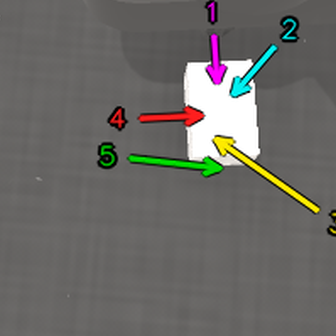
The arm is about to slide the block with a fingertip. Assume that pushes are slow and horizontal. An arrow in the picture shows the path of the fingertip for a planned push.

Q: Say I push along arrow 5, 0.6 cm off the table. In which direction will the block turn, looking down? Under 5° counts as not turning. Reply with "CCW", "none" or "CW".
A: CCW
